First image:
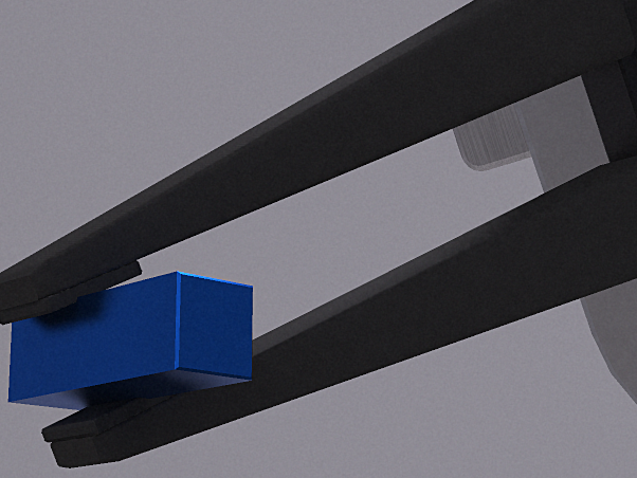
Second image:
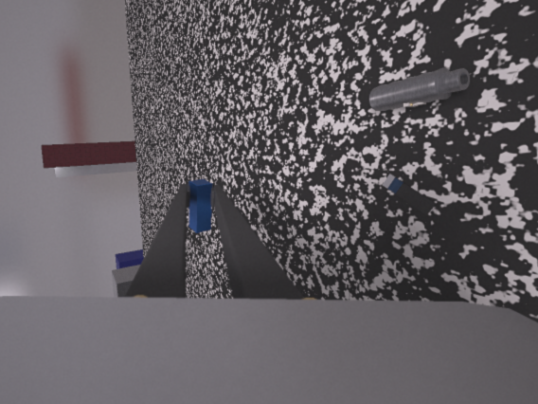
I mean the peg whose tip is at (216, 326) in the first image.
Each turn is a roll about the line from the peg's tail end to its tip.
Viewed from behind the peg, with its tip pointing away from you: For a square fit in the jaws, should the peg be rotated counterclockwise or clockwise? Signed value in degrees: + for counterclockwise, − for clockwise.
-27.4
